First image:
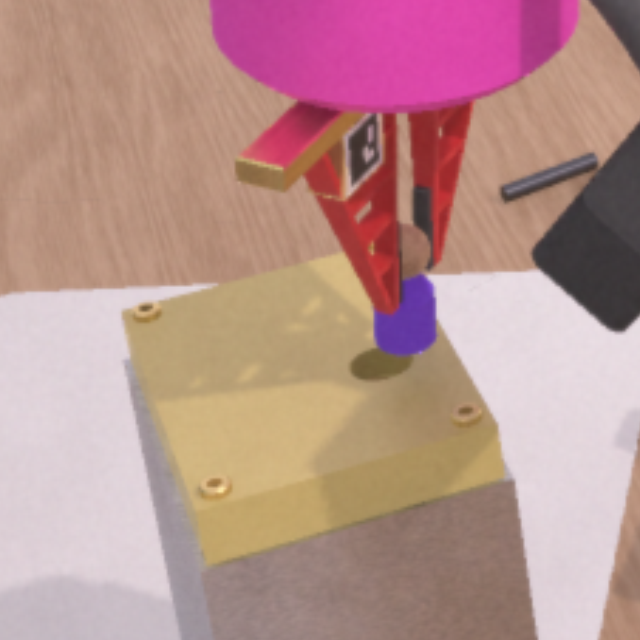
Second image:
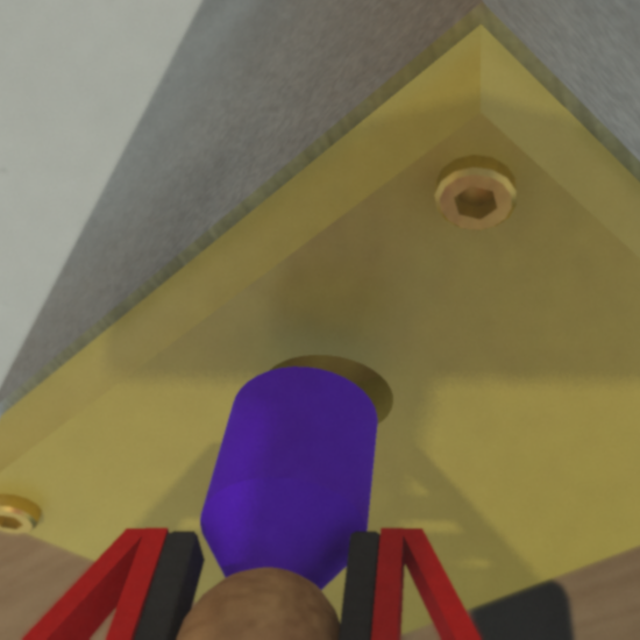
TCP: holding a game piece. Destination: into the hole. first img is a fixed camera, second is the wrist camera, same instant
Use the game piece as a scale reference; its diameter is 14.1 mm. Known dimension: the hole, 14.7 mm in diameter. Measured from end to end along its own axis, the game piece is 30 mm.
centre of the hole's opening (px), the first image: (381, 363)
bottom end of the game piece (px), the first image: (405, 338)
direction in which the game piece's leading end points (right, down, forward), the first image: [-0.04, 0.89, 0.46]
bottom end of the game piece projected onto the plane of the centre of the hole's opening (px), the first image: (410, 366)
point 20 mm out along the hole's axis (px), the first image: (368, 288)

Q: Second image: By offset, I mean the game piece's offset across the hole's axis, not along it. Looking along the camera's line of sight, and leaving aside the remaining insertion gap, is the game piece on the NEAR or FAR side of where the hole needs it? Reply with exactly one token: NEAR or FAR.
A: NEAR
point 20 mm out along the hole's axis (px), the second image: (297, 574)
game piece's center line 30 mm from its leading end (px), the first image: (400, 228)
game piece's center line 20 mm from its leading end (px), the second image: (268, 609)

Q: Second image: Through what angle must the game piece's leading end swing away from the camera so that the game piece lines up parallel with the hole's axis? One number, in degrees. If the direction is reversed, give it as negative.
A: -7

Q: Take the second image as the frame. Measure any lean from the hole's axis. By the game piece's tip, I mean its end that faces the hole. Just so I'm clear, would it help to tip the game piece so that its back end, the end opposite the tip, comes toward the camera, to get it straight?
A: No
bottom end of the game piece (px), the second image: (305, 414)
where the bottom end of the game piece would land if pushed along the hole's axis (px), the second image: (317, 353)
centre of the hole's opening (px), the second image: (327, 396)

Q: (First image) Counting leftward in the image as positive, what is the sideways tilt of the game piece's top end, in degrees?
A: -5°

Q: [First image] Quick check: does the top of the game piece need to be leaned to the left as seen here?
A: Yes.
